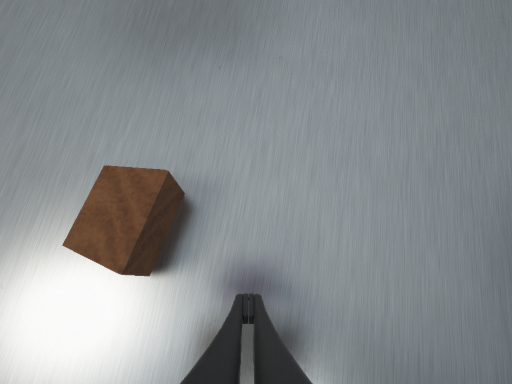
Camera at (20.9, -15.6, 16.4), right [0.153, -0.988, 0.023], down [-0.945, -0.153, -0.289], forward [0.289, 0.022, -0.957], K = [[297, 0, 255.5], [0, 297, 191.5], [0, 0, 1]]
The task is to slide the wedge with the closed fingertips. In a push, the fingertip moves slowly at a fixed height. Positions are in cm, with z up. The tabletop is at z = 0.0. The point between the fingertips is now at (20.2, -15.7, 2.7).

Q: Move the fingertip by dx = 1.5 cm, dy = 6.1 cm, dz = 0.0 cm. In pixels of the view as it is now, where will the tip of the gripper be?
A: (122, 241)

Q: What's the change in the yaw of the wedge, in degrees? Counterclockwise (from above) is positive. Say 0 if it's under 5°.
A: -20
